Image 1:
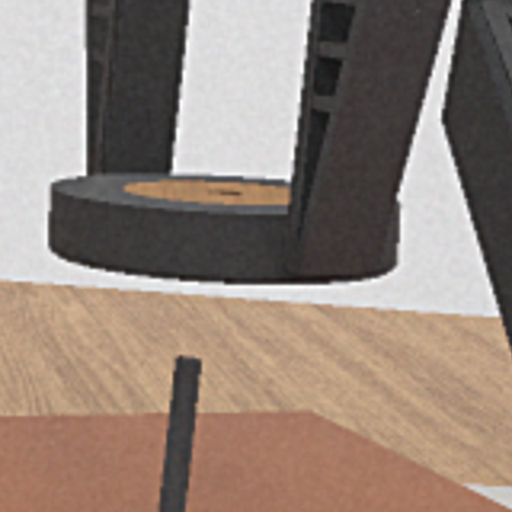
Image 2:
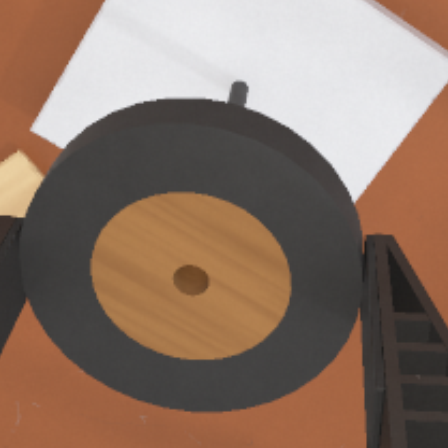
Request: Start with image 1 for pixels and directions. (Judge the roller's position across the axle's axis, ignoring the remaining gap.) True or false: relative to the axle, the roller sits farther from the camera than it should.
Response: True

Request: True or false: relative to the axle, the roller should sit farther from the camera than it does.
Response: False

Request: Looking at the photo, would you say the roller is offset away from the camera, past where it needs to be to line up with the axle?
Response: Yes

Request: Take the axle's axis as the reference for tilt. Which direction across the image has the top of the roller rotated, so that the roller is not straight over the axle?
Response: Left

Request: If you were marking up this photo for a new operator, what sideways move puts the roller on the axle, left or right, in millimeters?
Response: Left, 3.0 mm

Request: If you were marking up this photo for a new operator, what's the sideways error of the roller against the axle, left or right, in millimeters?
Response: Right, 3.0 mm
